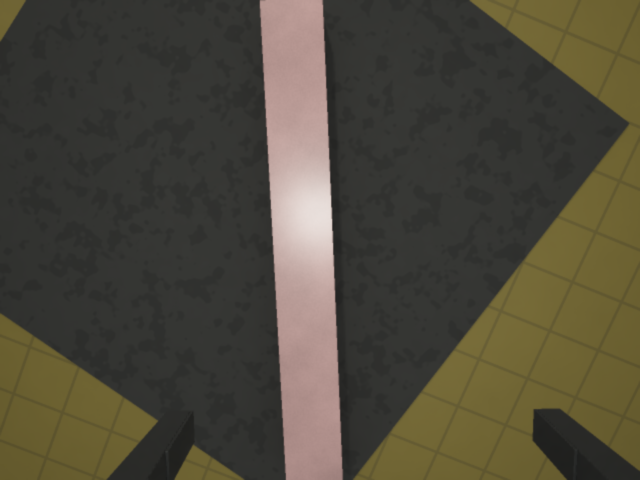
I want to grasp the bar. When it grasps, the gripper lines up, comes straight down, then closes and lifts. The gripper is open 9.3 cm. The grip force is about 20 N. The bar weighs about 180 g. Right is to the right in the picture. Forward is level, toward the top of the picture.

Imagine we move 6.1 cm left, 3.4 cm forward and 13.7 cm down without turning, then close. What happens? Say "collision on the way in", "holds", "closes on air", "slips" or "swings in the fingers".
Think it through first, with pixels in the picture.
Open fingertips: (162, 249) and (318, 247)
Their height above the table: 0.8 cm
Way in: a finger hits the bar at (318, 242).
Answer: collision on the way in
